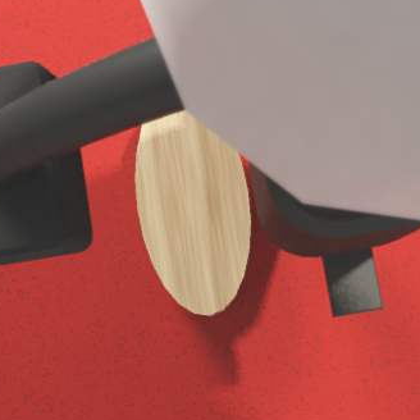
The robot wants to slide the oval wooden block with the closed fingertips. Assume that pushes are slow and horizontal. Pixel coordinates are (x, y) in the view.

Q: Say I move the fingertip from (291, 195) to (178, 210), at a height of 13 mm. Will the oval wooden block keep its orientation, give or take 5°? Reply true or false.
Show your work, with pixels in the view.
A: In the view, it goes mostly left.
The center of mass is at (194, 206).
The push's line passes through the center of mass.
Pushing left, through the center of mass, slides it with almost no turn.
Answer: true
